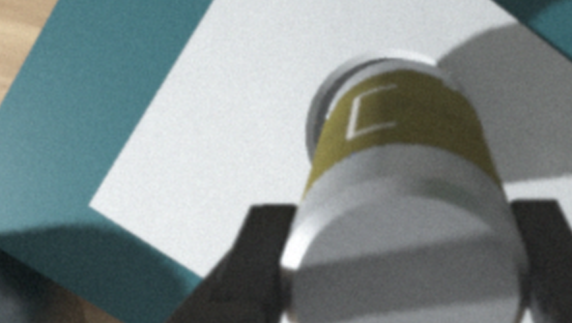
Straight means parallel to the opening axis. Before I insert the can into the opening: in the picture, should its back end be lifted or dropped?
Lifted

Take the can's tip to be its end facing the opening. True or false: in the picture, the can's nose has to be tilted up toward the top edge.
False

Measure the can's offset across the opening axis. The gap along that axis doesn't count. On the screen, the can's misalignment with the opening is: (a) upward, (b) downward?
(a) upward

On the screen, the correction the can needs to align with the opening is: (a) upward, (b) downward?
(b) downward

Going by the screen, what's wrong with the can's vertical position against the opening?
It's high

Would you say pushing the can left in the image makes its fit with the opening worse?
No

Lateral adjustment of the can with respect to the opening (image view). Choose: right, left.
Left

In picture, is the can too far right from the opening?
Yes
